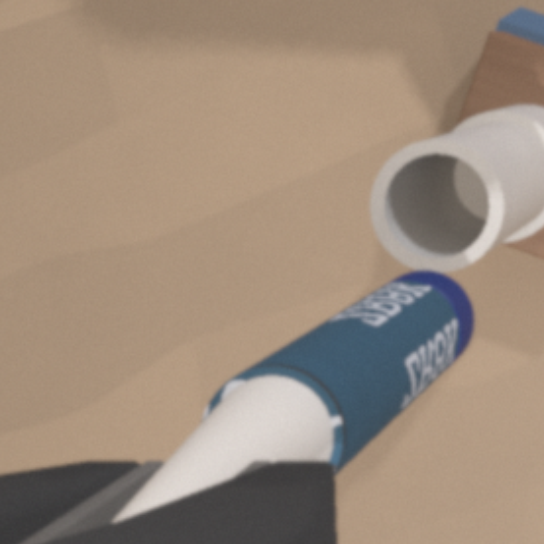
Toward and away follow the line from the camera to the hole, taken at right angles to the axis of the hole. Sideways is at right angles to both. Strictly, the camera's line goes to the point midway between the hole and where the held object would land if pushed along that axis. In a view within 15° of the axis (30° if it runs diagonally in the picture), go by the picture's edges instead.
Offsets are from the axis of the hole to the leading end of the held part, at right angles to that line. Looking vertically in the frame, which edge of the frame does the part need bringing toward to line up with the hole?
The top edge
